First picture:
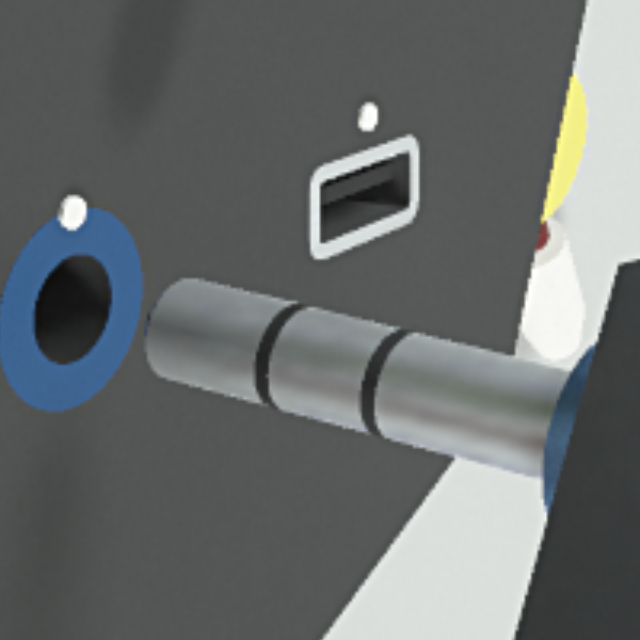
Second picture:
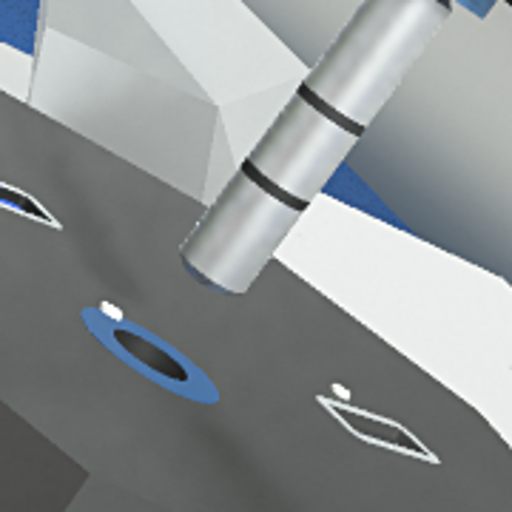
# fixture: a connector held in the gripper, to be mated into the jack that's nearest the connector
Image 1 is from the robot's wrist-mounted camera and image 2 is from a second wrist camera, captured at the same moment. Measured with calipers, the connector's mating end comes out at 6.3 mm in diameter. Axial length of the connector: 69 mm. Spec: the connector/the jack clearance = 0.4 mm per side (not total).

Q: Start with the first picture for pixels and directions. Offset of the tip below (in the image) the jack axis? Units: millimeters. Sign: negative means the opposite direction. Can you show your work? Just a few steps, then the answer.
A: Tip at (168, 324), jack at (72, 308)
Gap along the axis ≈ 7.3 mm
Pushed straight in, it lands at (75, 306)
Its miss has a component of 2.4 px toward the top of the picture
Scale that way ≈ 16.01 px/mm
Offset = 2.4 / 16.01 = 0.1 mm
So: -0.1
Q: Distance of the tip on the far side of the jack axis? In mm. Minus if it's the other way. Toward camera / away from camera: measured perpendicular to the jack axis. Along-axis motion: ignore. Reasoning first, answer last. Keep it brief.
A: The first picture: tip at (168, 324), jack at (72, 308)
The second picture: tip at (205, 278), jack at (150, 355)
Let g be the gap along the axis, d the offset away from the first picture's camera, and s the offset downward in the first picture
s ≈ -0.2 mm
In the first picture it looks 5.7 mm out along the axis: 0.77 g + 0.64 d = 5.7
In the second picture it looks 0.1 mm across the axis (right is positive): 0.91 d + 0.42 s = 0.1
Solving: g = 7.2 mm, d = 0.2 mm
So: 0.2
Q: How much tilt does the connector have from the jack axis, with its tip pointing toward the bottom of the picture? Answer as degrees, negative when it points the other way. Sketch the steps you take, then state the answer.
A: Tip at (168, 324)
20 mm back along its center line: (441, 395)
If it were straight, that would be at (444, 378)
The difference has a component of 17.4 px toward the bottom of the picture
At about 17.39 px/mm, that's 17.4 / 17.39 = 1.0 mm
Its back end leans asin(1.0 / 20) = 3° that way, so its tip points toward the top of the picture
So: -3
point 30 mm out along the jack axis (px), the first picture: (481, 388)
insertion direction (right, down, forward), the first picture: [-0.92, -0.11, 0.38]
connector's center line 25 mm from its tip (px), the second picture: (390, 28)
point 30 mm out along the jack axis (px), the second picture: (365, 45)
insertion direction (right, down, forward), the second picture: [-0.56, 0.82, -0.08]
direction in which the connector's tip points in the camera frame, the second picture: [-0.59, 0.80, -0.04]
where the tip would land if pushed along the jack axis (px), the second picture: (152, 355)
